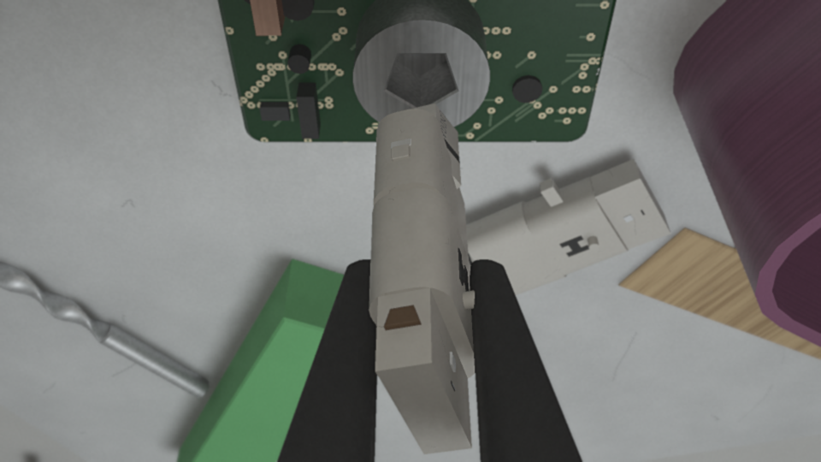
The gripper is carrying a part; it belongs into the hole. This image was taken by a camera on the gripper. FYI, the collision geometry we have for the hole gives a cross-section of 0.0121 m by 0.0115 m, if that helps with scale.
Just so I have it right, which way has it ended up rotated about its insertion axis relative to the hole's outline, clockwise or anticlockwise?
Anticlockwise
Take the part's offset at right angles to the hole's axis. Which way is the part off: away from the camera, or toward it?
away
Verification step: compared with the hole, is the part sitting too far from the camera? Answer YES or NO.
YES
